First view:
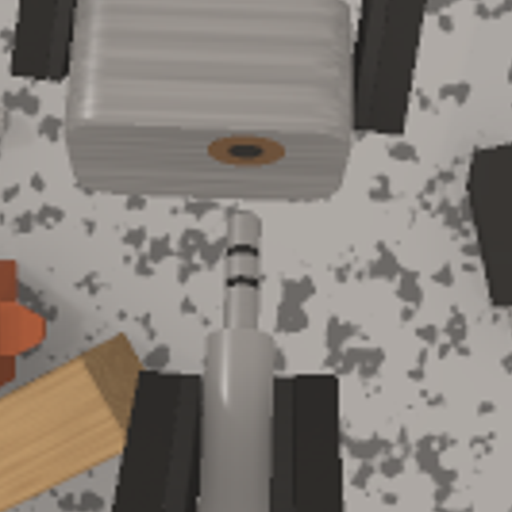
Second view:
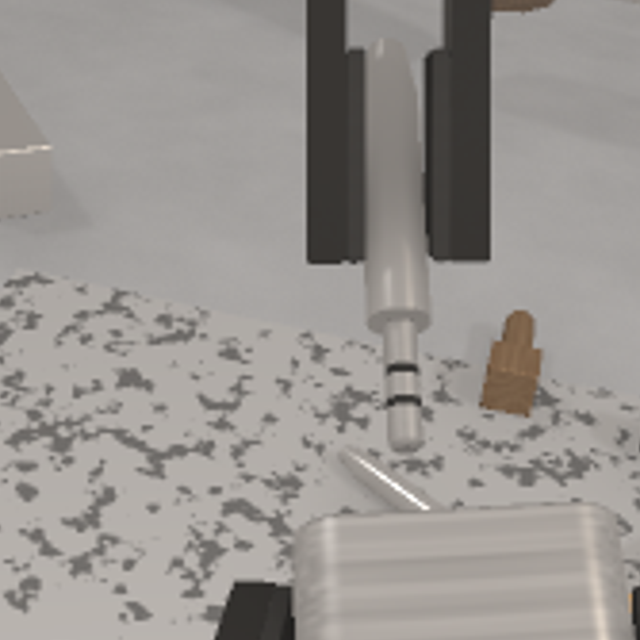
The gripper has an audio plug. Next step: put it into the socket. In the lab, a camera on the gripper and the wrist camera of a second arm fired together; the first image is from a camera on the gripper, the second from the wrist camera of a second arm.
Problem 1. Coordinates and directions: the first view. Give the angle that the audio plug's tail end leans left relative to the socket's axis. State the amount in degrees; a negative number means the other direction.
0

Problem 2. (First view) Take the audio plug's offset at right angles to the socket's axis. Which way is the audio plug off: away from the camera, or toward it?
toward

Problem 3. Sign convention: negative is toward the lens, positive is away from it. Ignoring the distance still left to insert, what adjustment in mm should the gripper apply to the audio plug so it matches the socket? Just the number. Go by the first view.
2.3

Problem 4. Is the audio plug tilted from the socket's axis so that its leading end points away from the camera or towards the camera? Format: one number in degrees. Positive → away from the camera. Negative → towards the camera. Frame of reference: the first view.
8

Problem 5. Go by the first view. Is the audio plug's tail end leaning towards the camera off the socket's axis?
yes
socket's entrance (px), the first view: [246, 151]
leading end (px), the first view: [244, 216]
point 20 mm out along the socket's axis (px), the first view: [240, 329]
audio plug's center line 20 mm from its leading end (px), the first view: [238, 397]
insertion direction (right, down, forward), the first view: [0.03, -0.88, 0.48]
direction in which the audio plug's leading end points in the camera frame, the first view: [0.02, -0.81, 0.59]
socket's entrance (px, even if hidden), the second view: [411, 536]
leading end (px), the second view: [406, 449]
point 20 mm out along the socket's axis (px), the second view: [400, 362]
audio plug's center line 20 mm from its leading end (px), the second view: [396, 271]
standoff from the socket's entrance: 8.3 mm
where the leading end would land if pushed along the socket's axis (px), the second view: [411, 526]
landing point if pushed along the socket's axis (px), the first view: [246, 142]

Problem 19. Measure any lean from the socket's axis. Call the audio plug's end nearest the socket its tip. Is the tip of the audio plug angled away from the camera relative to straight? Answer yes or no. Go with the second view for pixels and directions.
yes

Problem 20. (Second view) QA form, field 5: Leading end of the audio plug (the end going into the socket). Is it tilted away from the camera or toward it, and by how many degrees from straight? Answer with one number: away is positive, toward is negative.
8°

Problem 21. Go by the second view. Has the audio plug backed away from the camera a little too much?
No

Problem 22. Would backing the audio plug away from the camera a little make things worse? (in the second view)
No
